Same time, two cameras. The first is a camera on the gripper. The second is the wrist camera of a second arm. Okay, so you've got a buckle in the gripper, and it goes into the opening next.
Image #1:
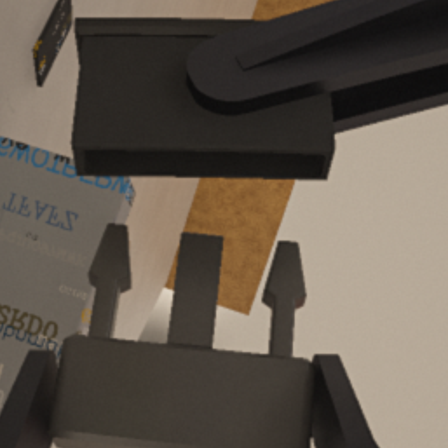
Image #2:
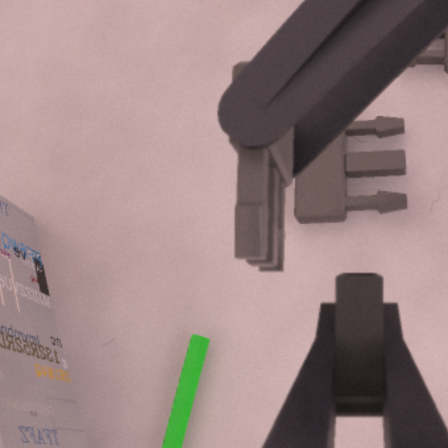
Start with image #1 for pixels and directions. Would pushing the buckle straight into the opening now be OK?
Not yet. Tilt the buckle's tail end 5 degrees right, pivoting on its leading end. Shift the buckle 21 mm to the near side. Then slide it straight in.
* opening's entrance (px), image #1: (202, 163)
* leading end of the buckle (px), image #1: (202, 240)
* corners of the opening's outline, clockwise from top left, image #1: (79, 150), (326, 154), (320, 177), (83, 173)
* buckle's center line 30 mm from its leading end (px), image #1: (183, 405)
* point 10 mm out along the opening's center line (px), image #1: (202, 219)
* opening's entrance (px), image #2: (359, 273)
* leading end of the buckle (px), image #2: (262, 265)
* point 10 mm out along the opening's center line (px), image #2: (359, 227)
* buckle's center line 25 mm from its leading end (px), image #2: (264, 152)
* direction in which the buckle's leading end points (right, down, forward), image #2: [0.00, 0.99, -0.12]
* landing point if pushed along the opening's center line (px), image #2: (262, 273)
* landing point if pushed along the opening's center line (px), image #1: (202, 231)
